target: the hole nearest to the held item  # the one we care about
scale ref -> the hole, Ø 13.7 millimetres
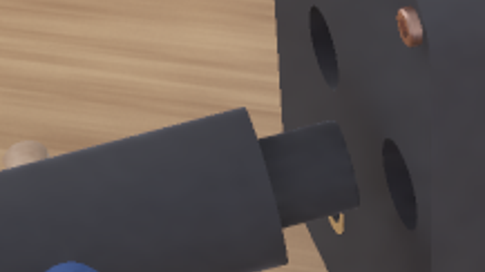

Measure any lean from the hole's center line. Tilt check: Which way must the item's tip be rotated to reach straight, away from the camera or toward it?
The tip must be rotated 7° away from the camera.

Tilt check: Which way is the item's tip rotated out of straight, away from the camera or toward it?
The tip is rotated 7° toward the camera.

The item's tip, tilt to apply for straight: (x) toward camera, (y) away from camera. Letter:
y

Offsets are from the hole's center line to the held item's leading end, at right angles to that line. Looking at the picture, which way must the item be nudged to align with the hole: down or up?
Down

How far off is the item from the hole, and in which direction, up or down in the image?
4.7 mm up

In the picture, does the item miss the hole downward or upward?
It misses upward in the picture.

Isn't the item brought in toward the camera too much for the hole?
No
